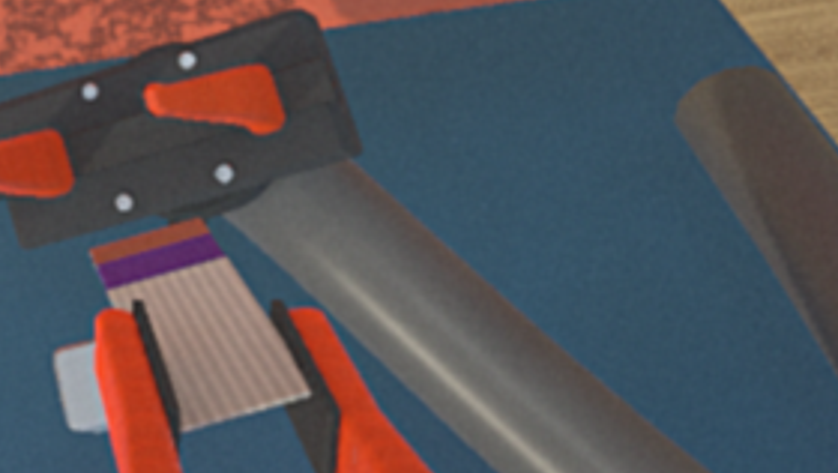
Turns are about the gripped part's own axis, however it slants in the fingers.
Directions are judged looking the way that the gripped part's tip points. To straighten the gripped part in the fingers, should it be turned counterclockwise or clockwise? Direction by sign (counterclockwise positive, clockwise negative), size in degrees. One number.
-15.4
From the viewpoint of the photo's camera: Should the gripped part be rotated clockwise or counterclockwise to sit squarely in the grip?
Clockwise
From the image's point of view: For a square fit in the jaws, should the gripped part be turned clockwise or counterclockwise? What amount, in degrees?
Clockwise, 15.4°
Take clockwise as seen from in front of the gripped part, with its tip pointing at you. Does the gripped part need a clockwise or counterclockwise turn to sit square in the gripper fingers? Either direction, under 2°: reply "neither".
Counterclockwise
